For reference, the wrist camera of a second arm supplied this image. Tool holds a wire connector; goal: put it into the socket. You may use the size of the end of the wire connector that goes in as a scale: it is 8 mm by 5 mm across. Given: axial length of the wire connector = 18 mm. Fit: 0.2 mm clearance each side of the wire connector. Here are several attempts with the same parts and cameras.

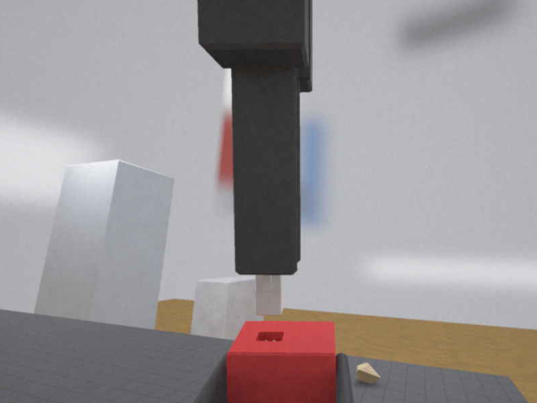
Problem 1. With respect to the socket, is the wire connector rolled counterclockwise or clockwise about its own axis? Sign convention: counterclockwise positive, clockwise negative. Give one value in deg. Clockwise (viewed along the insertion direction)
0
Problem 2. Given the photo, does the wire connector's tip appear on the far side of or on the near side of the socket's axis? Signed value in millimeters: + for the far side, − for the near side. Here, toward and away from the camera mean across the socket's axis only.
0
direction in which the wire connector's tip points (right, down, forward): [0.00, 1.00, 0.06]
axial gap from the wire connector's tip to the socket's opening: 8 mm

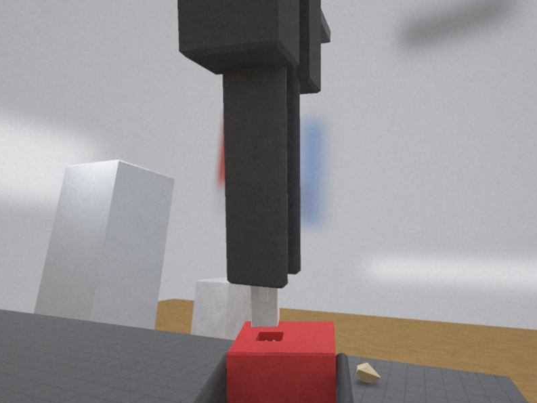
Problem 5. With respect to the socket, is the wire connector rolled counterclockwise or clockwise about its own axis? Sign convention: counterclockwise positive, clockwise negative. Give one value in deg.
+4
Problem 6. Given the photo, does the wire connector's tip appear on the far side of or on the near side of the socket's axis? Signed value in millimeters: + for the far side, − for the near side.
-3
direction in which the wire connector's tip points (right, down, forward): [0.00, 1.00, 0.06]
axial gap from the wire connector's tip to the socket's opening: 6 mm

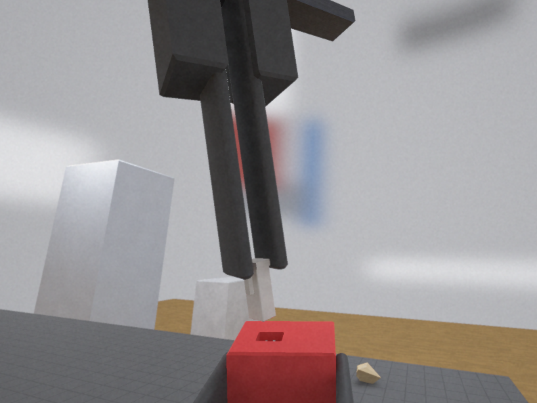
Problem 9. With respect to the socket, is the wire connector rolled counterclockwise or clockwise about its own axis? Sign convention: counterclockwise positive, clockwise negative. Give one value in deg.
-41
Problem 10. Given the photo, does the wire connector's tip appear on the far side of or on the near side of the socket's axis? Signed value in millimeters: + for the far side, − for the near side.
-1
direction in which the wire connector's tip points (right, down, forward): [0.15, 0.99, -0.05]
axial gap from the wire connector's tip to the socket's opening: 7 mm

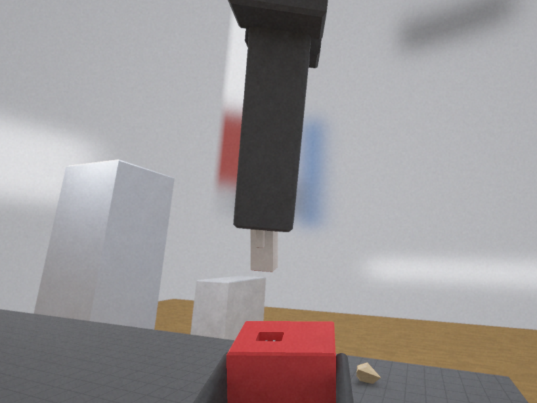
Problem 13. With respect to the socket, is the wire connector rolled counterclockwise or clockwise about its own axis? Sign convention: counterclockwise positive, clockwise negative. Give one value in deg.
-11
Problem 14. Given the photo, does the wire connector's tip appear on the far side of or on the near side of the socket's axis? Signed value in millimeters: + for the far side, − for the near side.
+5
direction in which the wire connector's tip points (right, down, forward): [-0.01, 1.00, 0.06]
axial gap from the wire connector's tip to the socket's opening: 20 mm

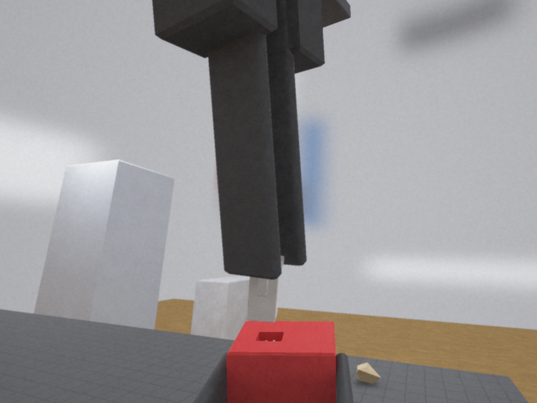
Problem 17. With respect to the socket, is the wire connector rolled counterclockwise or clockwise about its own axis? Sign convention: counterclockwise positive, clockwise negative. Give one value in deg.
+2
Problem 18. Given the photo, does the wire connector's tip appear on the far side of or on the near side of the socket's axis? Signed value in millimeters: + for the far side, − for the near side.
-9
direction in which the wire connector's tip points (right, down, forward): [-0.10, 0.99, 0.11]
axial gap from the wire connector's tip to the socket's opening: 11 mm

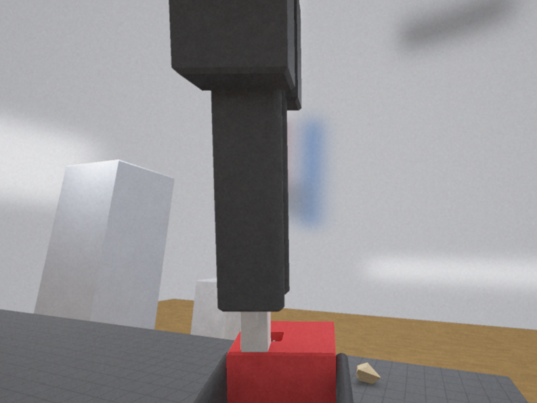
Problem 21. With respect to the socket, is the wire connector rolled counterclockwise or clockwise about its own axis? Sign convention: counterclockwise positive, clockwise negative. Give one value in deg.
0
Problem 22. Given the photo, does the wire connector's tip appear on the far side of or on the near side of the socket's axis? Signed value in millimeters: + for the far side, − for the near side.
-6
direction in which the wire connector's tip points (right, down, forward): [0.00, 1.00, 0.06]
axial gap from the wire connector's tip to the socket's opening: 0 mm

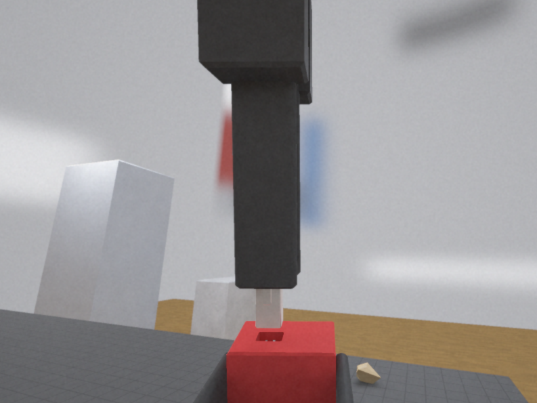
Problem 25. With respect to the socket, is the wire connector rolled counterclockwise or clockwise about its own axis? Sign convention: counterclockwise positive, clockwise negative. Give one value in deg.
0
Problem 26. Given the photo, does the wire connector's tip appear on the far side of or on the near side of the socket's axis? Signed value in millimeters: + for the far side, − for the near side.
0
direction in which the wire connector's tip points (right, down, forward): [0.00, 1.00, 0.06]
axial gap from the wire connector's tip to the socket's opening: 4 mm

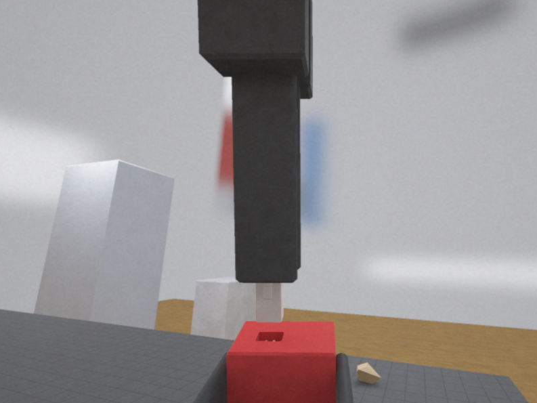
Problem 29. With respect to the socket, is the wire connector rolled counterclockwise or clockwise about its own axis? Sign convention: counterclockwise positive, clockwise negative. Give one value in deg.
0
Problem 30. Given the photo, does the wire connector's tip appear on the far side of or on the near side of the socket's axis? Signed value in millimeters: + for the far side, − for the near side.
0
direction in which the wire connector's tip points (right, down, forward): [0.00, 1.00, 0.06]
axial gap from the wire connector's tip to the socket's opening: 6 mm
